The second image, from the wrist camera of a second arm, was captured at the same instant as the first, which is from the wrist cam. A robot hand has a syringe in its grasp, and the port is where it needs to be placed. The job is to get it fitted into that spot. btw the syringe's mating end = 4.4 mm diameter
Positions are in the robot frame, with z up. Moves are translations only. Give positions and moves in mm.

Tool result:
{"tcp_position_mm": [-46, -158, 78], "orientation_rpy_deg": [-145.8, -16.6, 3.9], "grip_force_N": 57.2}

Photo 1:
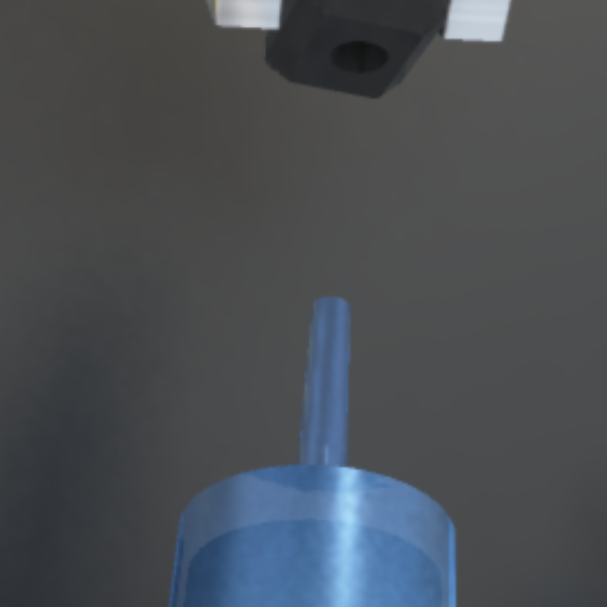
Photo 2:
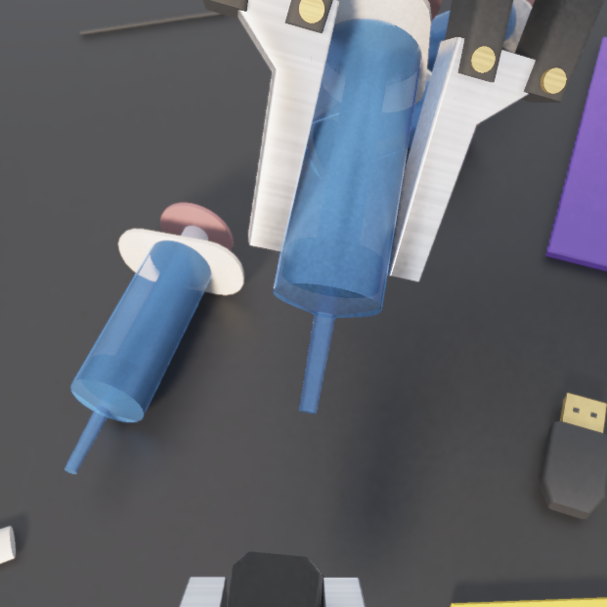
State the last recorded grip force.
57.2 N
